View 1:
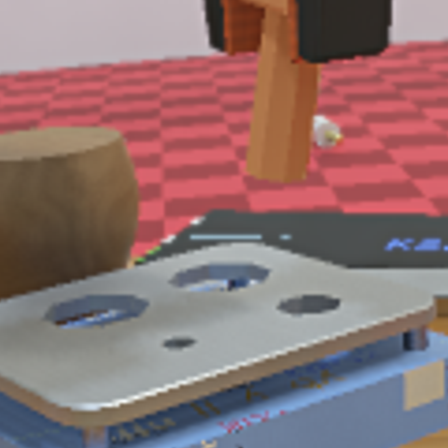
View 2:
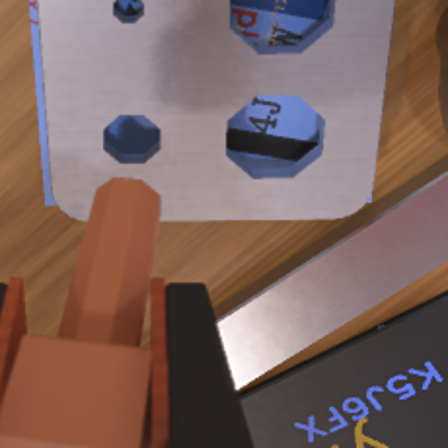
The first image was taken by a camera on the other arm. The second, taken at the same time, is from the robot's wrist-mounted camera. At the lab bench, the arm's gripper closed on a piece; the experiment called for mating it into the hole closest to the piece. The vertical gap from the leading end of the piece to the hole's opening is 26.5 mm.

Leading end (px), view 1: (276, 173)
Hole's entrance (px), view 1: (309, 304)
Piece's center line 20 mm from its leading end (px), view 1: (290, 67)
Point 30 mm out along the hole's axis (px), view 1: (300, 150)
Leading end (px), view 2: (128, 202)
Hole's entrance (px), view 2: (131, 139)
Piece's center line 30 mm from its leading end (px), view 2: (92, 371)
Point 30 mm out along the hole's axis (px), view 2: (128, 243)
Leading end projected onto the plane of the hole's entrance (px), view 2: (131, 116)
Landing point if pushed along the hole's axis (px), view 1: (285, 311)
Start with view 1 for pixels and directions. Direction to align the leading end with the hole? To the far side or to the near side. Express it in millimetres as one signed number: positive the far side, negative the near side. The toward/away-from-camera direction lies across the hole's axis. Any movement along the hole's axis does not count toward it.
+3.3
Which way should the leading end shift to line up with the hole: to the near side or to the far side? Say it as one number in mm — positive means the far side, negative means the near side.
+3.3
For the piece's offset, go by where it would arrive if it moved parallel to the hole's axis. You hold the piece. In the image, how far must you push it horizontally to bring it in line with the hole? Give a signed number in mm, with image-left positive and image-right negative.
-4.6 mm
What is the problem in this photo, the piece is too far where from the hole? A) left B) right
A
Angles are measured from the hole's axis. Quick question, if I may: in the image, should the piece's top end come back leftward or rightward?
It should come back 10° leftward.
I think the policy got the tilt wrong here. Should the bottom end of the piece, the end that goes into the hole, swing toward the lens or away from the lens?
toward
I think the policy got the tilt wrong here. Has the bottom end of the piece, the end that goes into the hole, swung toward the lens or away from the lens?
away
